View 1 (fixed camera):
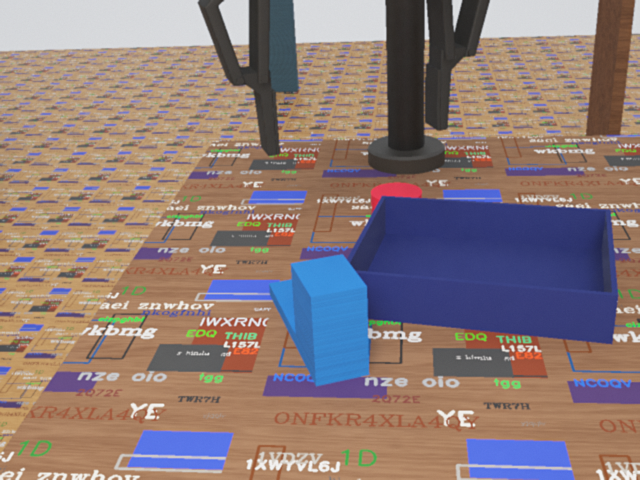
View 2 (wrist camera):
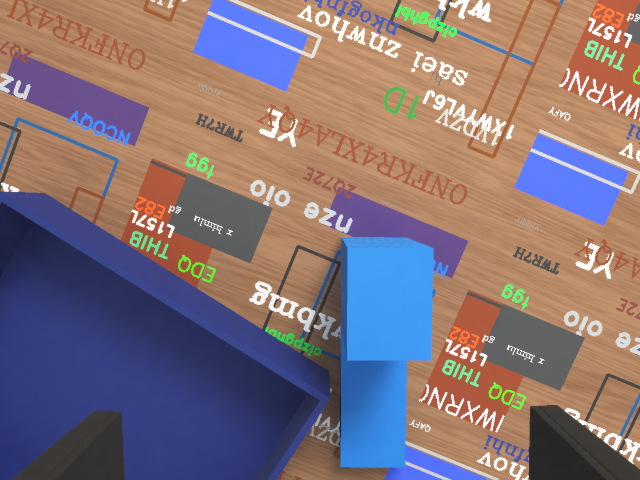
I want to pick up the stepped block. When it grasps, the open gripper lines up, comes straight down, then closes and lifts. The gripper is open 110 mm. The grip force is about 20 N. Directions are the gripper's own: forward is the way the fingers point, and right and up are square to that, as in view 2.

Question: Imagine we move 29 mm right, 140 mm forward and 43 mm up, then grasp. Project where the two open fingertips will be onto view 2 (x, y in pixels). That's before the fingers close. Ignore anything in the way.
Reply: (277, 245) and (472, 242)

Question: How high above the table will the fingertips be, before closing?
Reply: 18 mm

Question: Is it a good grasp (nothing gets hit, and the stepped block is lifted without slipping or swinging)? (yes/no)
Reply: yes

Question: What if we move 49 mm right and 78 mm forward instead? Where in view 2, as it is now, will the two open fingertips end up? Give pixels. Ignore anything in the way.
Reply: (310, 353) and (562, 350)

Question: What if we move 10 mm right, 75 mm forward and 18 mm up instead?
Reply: (220, 314) and (476, 311)

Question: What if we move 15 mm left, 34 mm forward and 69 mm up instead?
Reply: (113, 196) and (443, 191)

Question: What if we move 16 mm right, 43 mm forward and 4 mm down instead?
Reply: (219, 395) and (521, 391)

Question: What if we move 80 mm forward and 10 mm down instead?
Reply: (201, 375) and (448, 371)

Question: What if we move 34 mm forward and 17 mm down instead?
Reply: (167, 442) and (484, 438)
